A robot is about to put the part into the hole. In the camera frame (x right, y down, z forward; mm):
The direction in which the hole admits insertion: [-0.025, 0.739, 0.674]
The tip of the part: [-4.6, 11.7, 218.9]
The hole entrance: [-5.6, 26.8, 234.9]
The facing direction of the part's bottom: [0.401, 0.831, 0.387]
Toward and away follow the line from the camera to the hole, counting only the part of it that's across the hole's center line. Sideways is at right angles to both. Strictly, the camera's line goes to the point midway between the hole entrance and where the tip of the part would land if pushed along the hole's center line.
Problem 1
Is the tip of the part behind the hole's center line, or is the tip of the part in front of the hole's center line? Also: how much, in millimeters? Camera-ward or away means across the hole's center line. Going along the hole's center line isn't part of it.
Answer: in front, 1.6 mm

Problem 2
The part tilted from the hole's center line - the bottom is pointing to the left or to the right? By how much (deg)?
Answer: right, 25°

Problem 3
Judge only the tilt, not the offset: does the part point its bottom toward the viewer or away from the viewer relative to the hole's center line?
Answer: toward

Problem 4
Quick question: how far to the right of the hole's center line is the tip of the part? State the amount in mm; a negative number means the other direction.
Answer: 0.4
